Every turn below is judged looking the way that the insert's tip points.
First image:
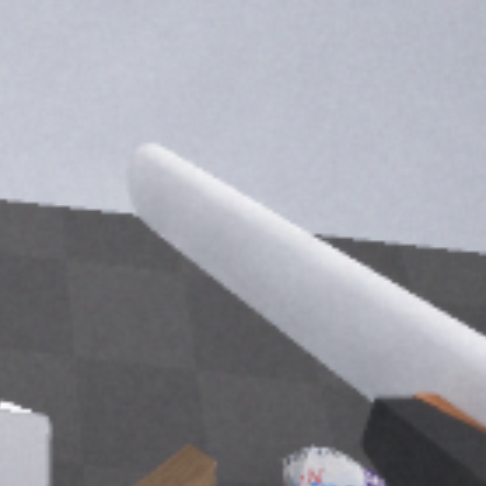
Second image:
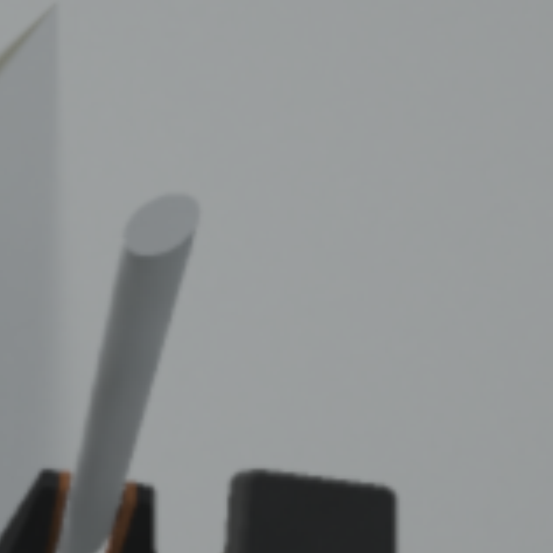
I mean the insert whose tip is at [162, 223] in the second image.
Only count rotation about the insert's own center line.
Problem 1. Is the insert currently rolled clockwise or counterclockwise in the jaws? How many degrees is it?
counterclockwise, 32°
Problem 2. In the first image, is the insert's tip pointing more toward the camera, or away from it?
away
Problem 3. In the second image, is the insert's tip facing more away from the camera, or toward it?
toward
